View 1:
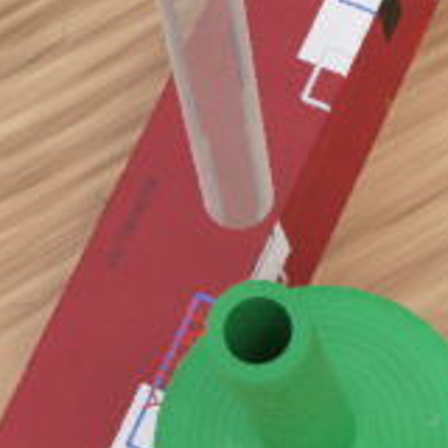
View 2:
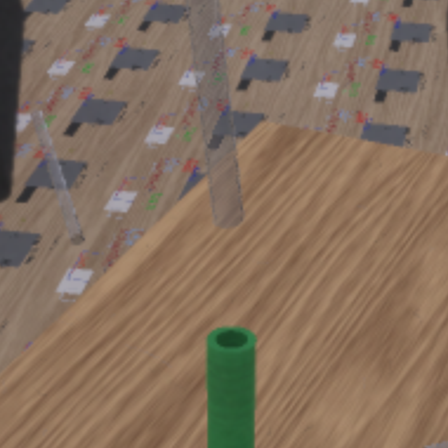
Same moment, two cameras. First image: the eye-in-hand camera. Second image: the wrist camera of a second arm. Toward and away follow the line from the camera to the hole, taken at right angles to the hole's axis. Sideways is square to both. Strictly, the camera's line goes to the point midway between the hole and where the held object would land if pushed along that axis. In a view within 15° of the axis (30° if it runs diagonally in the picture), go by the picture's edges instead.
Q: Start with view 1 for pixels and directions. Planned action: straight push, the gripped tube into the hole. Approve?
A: No. Tilt the gripped tube's back end 4.1 degrees left and 4.9 degrees away from the camera, pivoting on its tip. Shift the gripped tube 3.2 mm left and 1.1 mm toward the camera. Then slide it straight in.
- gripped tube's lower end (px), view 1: (238, 195)
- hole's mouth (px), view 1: (257, 330)
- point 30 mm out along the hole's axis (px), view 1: (193, 205)
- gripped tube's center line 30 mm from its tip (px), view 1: (209, 51)
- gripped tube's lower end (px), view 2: (228, 220)
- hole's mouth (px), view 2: (231, 339)
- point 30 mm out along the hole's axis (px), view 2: (232, 184)
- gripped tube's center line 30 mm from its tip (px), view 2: (208, 48)
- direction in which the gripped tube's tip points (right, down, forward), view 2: [0.10, 0.83, 0.55]
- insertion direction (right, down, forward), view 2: [-0.01, 0.84, 0.54]
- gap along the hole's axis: 25.2 mm
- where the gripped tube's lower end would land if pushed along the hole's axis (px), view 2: (228, 349)
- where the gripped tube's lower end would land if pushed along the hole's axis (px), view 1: (287, 301)
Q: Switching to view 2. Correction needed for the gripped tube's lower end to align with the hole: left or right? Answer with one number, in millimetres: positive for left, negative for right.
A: -0.6
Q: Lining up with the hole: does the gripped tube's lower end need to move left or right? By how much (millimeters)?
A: right, 0.6 mm
